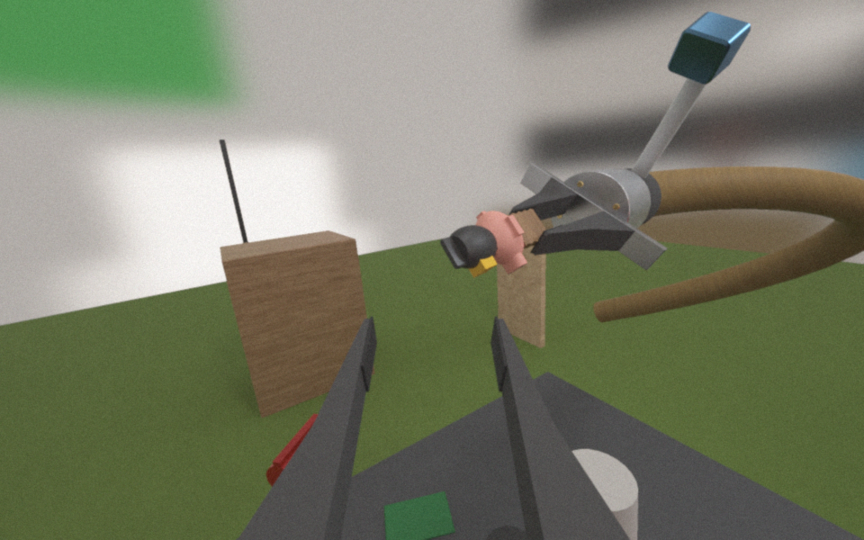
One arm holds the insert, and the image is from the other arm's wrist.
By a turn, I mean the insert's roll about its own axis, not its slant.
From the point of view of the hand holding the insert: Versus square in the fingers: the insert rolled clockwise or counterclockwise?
Counterclockwise
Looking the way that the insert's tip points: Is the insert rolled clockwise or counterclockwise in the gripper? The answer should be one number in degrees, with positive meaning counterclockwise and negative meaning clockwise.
21
